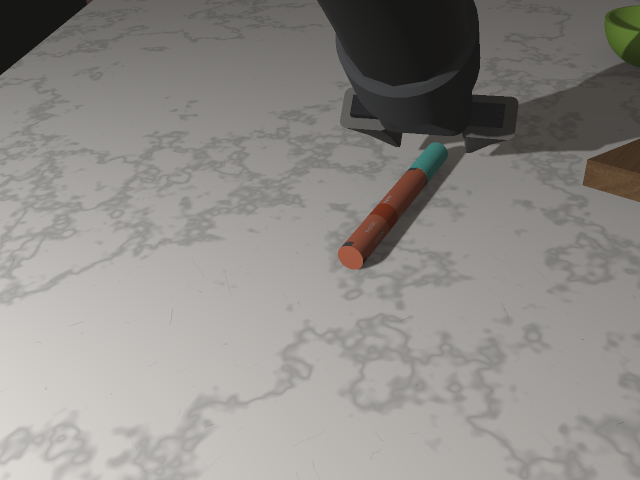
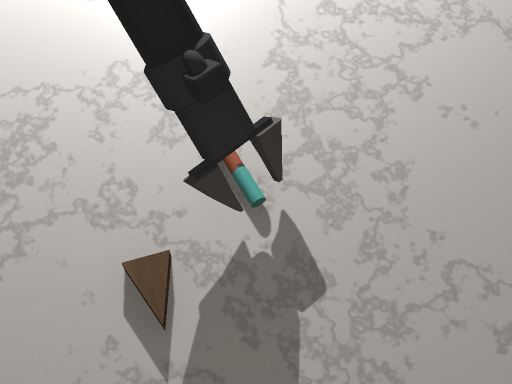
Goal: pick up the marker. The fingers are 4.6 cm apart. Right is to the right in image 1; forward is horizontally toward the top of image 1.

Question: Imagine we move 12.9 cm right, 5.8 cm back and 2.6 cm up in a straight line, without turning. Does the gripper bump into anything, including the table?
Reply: No.
